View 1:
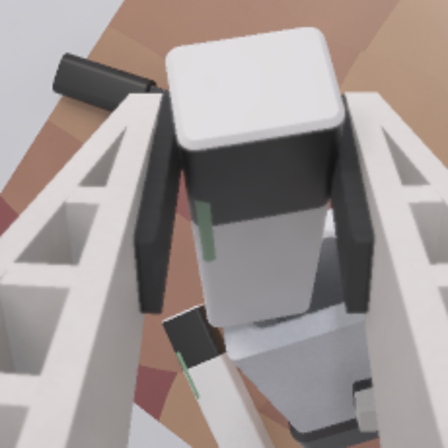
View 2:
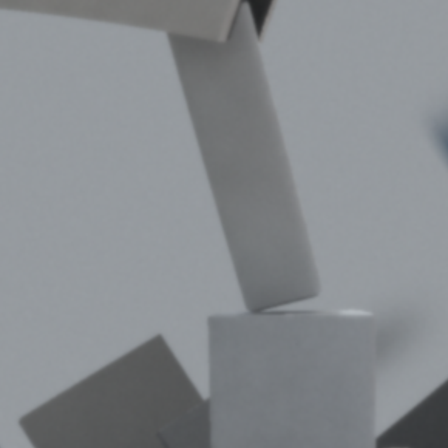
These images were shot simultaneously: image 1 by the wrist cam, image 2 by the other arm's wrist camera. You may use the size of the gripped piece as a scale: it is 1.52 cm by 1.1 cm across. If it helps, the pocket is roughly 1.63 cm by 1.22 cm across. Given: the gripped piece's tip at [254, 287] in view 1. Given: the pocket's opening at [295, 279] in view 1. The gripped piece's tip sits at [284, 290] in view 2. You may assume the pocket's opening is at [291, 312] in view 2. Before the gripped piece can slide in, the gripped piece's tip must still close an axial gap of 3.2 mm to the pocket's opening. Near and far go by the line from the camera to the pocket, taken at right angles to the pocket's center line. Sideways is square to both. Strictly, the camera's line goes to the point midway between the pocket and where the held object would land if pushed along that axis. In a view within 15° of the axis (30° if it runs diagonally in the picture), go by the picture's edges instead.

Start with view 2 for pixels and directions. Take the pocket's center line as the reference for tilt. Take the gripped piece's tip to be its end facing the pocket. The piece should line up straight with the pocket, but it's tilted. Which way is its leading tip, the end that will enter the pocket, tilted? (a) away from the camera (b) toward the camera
a

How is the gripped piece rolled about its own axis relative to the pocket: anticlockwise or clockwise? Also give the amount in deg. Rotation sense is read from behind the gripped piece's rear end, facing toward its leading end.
Clockwise, 1°

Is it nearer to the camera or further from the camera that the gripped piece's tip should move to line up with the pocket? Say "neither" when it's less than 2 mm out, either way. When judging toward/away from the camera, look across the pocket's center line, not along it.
Nearer

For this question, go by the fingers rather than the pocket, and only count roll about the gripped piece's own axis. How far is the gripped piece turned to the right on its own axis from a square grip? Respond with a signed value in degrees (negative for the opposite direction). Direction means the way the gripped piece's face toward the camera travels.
10

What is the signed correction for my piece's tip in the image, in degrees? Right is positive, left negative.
-14°

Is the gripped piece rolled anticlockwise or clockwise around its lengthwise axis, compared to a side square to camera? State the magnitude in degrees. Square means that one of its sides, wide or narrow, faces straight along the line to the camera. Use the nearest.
Clockwise, 3°

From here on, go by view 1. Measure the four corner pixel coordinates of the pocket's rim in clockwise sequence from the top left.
[239, 263], [337, 230], [355, 296], [251, 329]

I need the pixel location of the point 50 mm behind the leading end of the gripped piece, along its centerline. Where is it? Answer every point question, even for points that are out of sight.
[253, 132]

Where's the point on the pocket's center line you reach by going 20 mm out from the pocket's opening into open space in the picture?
[251, 211]

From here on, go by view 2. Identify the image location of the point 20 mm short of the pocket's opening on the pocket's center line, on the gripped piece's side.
[290, 170]

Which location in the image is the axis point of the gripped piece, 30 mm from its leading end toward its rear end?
[229, 90]

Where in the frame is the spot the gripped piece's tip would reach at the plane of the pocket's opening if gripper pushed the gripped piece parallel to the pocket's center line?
[284, 311]

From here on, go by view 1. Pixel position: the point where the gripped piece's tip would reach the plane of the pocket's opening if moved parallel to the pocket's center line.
[261, 296]
